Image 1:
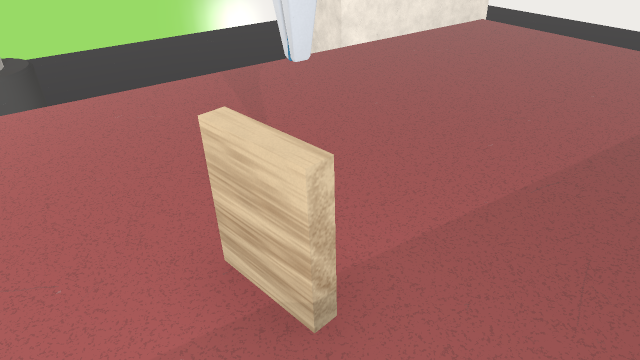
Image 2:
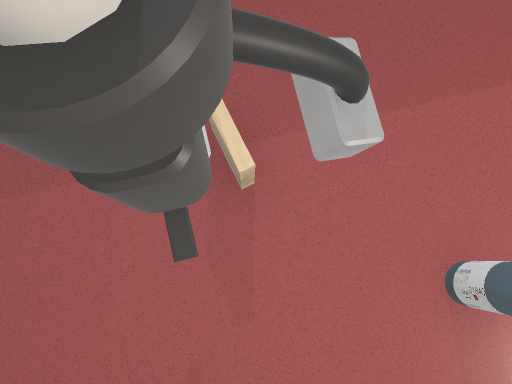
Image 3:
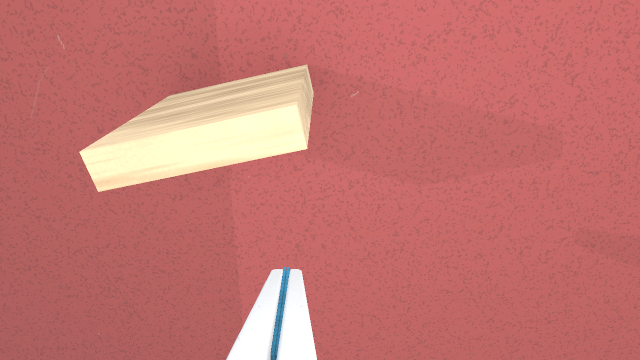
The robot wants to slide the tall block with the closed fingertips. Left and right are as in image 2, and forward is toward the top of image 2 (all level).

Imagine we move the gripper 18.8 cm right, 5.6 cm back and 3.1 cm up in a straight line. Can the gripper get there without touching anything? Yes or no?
Yes
